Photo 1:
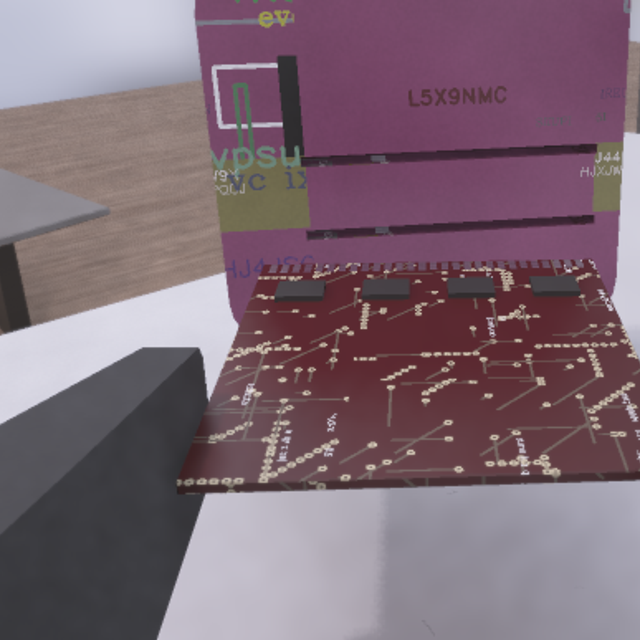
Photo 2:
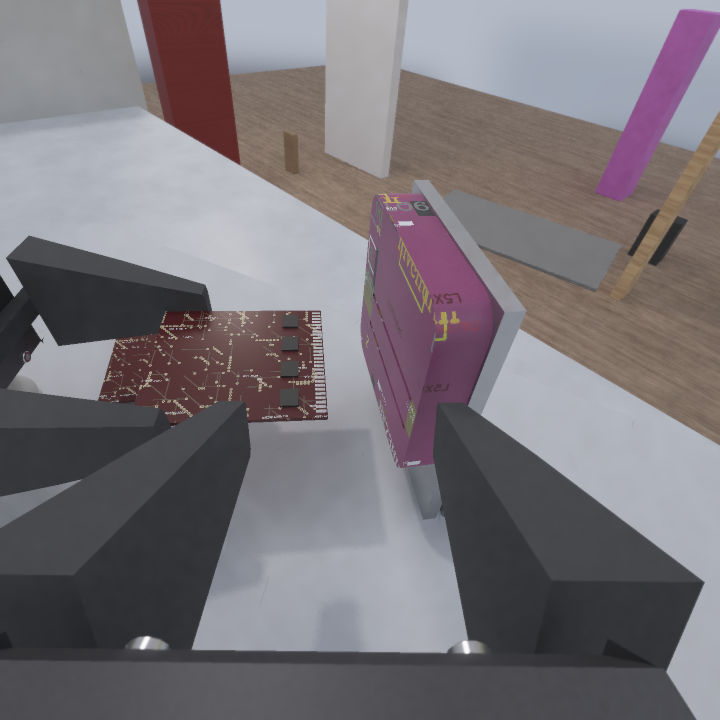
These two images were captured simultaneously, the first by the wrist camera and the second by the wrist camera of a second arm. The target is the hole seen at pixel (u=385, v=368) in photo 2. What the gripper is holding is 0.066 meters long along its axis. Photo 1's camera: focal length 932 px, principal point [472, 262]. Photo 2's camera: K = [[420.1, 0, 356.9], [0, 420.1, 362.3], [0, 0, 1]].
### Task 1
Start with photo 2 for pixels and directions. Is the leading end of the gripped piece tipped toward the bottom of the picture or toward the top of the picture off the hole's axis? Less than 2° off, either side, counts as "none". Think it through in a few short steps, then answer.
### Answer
Leading end at [323, 358]
50 mm back along its center line: [192, 361]
If it were straight, that would be at [191, 369]
The difference has a component of 8.1 px toward the top of the picture
At about 2.65 px/mm, that's 8.1 / 2.65 = 3.1 mm
Its back end leans asin(3.1 / 50) = 4° that way, so its leading end points toward the bottom of the picture
Answer: Down
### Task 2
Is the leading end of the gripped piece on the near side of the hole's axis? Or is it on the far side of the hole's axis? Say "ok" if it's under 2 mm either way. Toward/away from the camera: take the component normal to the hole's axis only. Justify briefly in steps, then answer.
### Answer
Photo 2: leading end at [323, 358], hole at [385, 368]
Photo 1: leading end at [429, 265], hole at [453, 227]
Let g be the gap along the axis, d the offset away from photo 2's camera, and s the offset downward in photo 2
s ≈ -6.1 mm
In photo 2 it looks 23.7 mm out along the axis: 0.97 g + 0.24 d = 23.7
In photo 1 it looks -6.2 mm across the axis (right is positive): -0.87 d + 0.49 s = -6.2
Solving: g = 23.5 mm, d = 3.7 mm
Answer: Far side
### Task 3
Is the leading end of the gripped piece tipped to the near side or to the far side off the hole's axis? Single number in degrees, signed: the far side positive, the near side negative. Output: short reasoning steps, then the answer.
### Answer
If it were straight, the gripped piece would be seen about 84° from end-on
It's seen about 87° from end-on
Its back end leans 87 - 84 = 3° to the far side, so its leading end points to the near side
Answer: -3
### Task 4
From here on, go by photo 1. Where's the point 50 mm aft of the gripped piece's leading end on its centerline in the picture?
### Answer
[434, 410]
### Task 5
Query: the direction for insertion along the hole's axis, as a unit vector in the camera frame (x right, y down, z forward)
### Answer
[-0.13, -0.38, 0.92]
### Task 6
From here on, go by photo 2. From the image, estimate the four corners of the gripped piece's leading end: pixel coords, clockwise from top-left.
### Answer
[320, 311], [327, 414], [327, 417], [320, 314]
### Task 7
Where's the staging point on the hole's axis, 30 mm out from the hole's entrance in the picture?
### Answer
[309, 375]
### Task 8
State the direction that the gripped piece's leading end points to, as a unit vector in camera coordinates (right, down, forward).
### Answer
[0.99, -0.02, 0.13]
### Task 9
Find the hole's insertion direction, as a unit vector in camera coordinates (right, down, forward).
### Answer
[0.98, -0.08, 0.18]
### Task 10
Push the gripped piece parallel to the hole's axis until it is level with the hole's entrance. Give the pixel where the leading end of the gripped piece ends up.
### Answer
[381, 353]
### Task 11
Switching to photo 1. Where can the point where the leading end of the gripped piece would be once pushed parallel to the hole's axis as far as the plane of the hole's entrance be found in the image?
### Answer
[418, 221]
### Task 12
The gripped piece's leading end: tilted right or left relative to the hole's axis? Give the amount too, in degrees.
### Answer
Right, 4°
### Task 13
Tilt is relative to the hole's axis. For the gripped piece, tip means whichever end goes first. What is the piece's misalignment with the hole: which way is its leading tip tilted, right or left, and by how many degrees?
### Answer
Right, 4 degrees
